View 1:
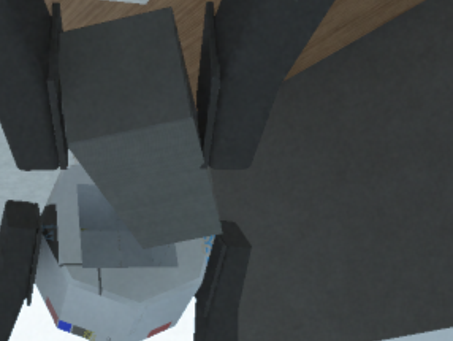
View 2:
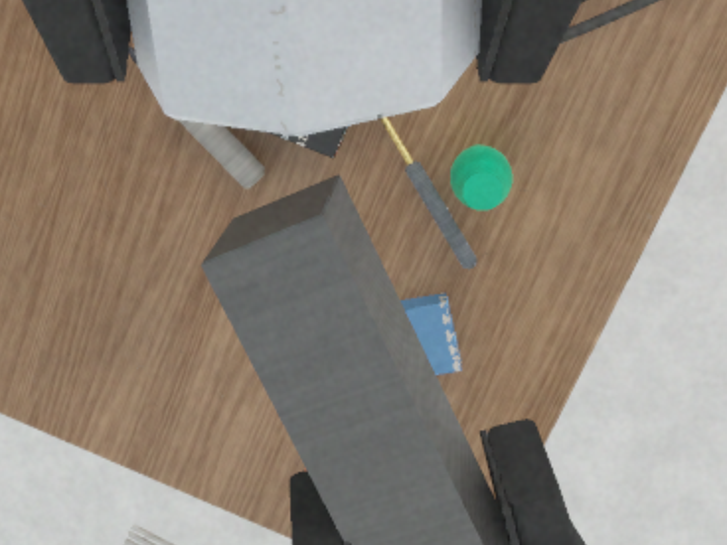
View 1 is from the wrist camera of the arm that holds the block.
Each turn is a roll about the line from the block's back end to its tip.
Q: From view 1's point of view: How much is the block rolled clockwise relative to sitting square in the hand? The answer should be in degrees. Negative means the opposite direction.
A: -8
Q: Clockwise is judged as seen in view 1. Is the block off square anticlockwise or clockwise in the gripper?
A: Anticlockwise
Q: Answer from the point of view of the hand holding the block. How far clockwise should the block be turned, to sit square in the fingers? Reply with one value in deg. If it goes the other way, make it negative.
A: 8
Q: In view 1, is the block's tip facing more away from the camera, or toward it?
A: Away
